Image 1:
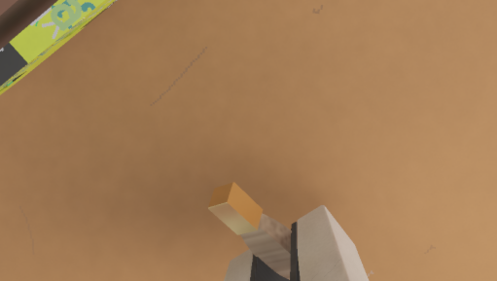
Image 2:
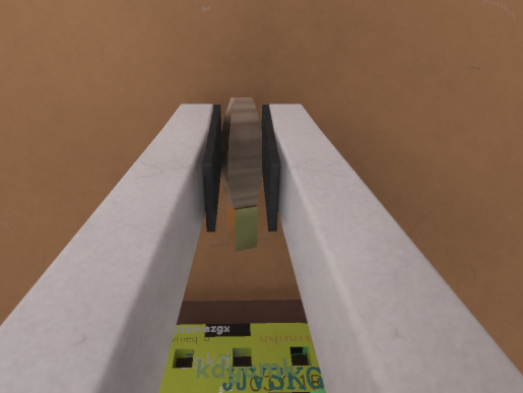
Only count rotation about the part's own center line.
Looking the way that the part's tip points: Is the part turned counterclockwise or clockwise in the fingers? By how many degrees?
23 degrees counterclockwise
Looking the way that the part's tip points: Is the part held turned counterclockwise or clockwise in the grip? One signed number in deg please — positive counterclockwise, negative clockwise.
23
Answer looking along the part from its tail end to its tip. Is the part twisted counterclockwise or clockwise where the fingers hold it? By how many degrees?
23 degrees counterclockwise
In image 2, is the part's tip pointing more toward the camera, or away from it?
Away
